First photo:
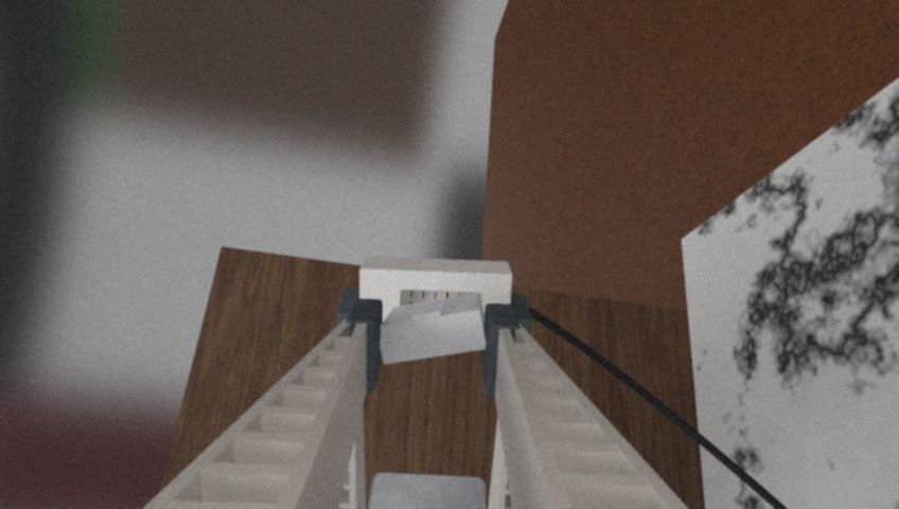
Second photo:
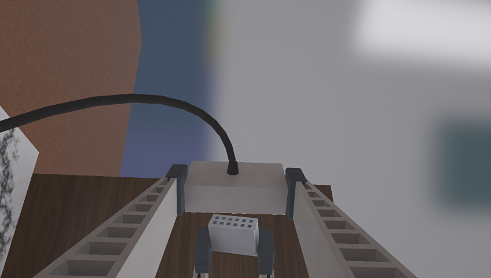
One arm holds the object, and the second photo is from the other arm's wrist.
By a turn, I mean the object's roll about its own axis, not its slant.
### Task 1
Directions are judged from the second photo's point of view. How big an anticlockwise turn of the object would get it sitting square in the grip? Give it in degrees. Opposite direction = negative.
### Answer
14

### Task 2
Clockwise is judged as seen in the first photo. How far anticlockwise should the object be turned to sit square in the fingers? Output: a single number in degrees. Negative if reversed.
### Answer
-14

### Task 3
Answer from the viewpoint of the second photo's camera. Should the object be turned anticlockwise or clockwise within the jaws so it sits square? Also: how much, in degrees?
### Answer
Anticlockwise, 14°

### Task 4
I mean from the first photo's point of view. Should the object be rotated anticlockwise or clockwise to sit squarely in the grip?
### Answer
Clockwise
